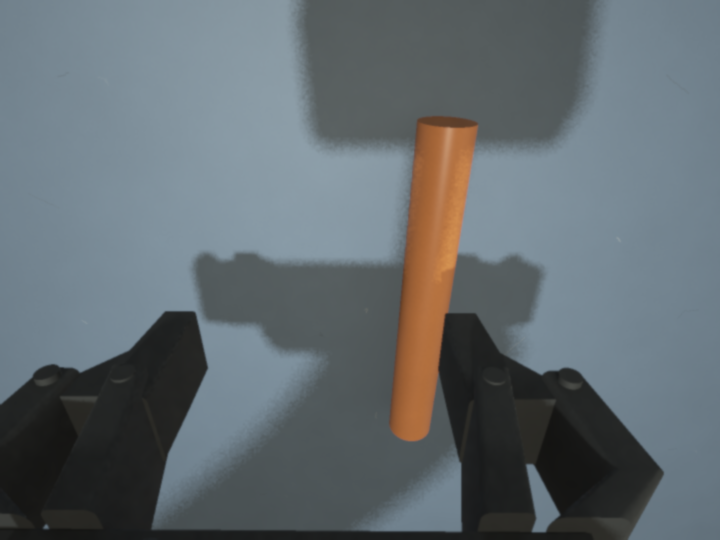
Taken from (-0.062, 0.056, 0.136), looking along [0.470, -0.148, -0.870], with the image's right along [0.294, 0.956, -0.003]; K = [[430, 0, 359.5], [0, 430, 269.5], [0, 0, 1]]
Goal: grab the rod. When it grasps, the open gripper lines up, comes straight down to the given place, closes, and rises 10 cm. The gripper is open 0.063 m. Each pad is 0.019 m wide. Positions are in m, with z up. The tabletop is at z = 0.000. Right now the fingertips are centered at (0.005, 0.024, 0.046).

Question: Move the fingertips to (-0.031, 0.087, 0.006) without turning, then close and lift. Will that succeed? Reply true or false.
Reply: true
